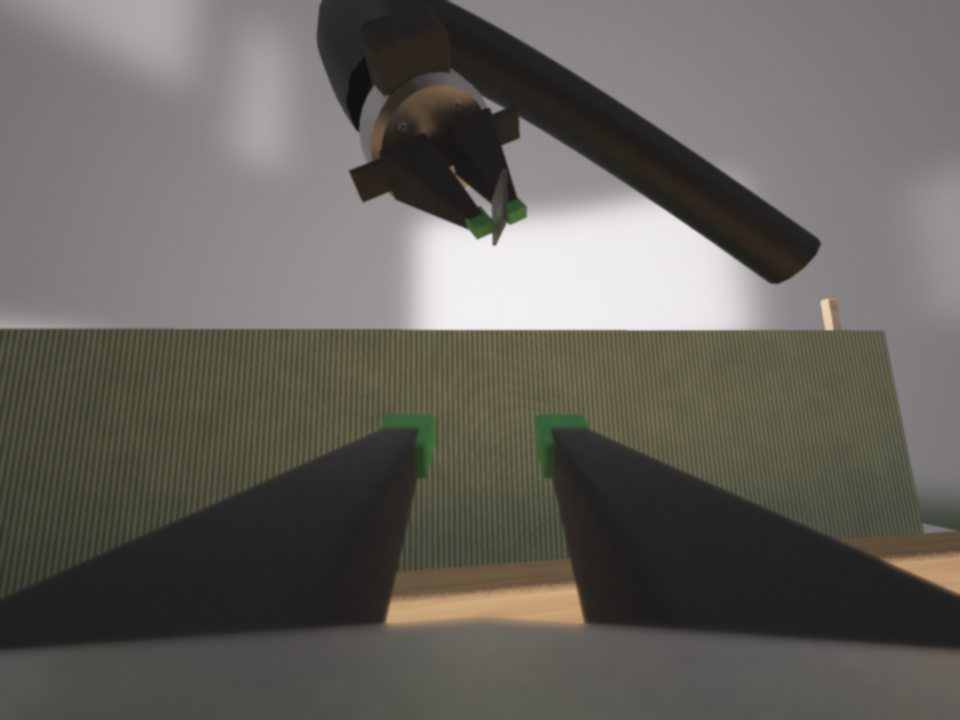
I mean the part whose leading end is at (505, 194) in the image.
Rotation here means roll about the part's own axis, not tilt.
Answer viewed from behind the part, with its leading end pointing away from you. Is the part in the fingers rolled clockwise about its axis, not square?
No
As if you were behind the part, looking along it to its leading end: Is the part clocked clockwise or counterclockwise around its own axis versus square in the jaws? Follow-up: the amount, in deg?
Counterclockwise, 27°
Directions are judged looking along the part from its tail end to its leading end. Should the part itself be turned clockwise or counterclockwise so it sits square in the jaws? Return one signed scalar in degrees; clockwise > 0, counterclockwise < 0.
27
